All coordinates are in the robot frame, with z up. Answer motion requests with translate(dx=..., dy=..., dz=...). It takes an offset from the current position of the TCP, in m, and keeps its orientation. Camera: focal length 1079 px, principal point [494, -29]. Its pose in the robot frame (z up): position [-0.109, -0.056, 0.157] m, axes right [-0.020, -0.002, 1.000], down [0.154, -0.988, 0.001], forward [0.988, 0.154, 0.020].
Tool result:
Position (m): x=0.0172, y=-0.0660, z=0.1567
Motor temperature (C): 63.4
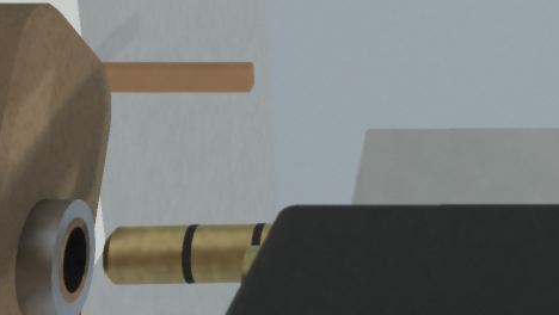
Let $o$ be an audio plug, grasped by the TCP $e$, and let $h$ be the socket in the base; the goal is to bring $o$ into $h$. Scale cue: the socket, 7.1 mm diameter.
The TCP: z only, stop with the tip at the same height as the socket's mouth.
translate(dx=0.0000, dy=0.0000, dz=-0.0030)
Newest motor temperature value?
63.4 C
